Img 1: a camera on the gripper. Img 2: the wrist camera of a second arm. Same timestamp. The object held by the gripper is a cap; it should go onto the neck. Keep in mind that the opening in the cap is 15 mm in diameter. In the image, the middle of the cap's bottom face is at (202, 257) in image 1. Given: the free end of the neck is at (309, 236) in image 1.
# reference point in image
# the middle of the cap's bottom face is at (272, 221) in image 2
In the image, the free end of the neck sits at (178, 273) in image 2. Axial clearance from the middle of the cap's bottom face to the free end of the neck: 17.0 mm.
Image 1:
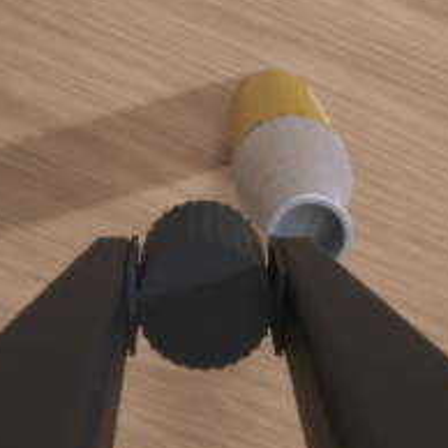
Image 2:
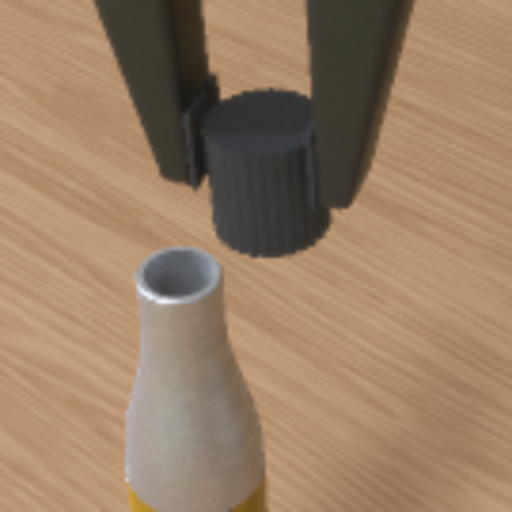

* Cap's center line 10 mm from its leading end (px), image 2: (268, 169)

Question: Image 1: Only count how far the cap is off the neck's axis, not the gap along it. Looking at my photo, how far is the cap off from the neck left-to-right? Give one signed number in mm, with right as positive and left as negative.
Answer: -17.5 mm

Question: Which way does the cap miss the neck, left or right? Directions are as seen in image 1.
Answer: left
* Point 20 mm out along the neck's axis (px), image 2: (170, 178)

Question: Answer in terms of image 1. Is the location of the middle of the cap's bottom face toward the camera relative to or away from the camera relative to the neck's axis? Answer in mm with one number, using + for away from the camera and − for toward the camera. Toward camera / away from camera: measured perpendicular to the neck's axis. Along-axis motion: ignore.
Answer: -4.5

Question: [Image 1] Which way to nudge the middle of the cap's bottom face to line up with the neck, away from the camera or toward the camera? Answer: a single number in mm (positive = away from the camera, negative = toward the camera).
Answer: 4.5
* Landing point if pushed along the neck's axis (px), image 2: (276, 303)

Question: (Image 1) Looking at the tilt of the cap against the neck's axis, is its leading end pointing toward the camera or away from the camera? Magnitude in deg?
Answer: 2 degrees toward

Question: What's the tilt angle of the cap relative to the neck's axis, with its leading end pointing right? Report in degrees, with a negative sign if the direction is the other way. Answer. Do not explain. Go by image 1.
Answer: -2
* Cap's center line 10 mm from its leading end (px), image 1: (203, 282)
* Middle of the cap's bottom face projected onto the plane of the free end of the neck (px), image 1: (204, 224)
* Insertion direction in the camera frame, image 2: [0.06, 0.84, 0.53]
